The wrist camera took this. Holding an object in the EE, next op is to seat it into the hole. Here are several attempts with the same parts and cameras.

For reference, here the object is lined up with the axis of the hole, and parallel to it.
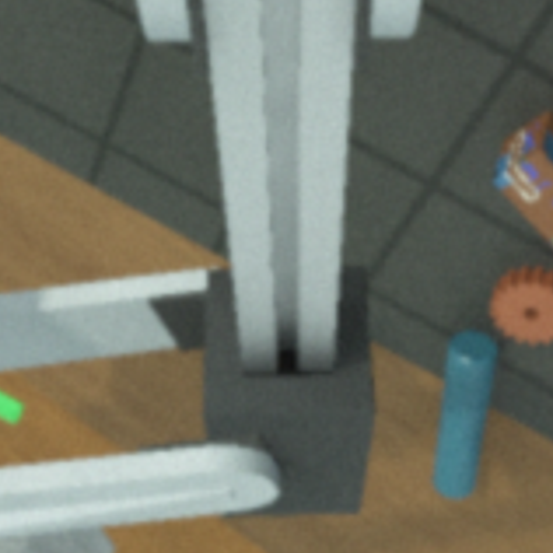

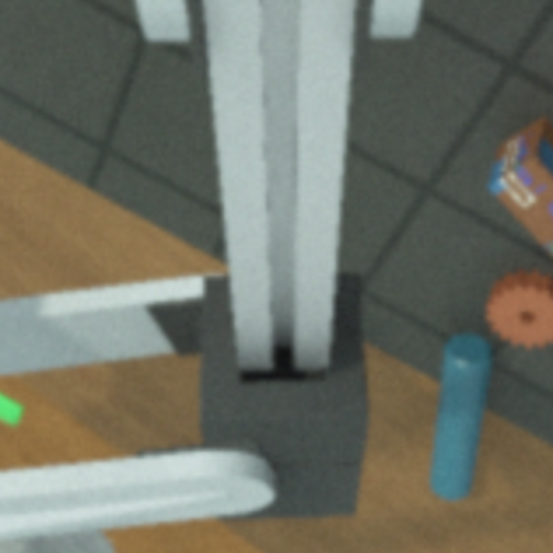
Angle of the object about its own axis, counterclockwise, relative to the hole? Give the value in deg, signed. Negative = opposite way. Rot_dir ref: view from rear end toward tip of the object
0
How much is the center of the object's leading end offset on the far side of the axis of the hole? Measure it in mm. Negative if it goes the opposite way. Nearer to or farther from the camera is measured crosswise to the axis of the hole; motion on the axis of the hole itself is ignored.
0.1
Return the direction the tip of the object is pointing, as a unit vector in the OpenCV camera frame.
[-0.01, 0.55, 0.84]

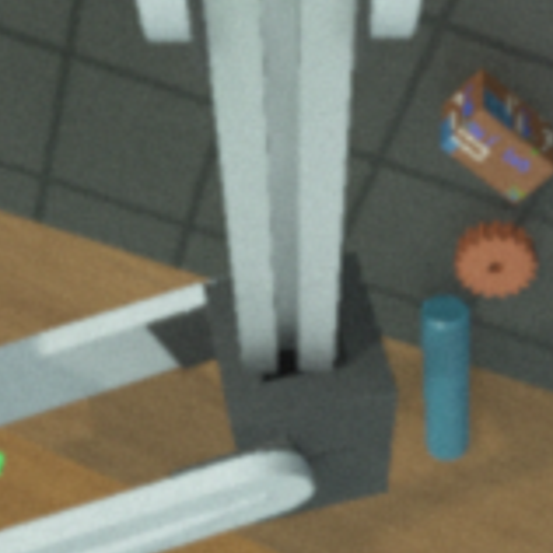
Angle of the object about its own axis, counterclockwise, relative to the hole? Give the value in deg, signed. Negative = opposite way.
-11
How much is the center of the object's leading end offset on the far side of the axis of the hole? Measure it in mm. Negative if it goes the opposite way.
-0.7
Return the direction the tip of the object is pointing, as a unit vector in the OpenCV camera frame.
[0.00, 0.55, 0.83]

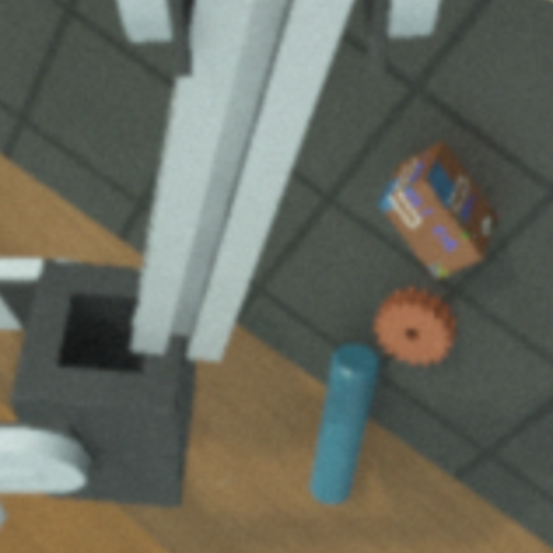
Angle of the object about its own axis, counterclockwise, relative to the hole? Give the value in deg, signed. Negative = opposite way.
2
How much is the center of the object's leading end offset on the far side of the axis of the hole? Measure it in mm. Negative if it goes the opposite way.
-4.3
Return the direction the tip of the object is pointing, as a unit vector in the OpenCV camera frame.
[-0.22, 0.51, 0.83]
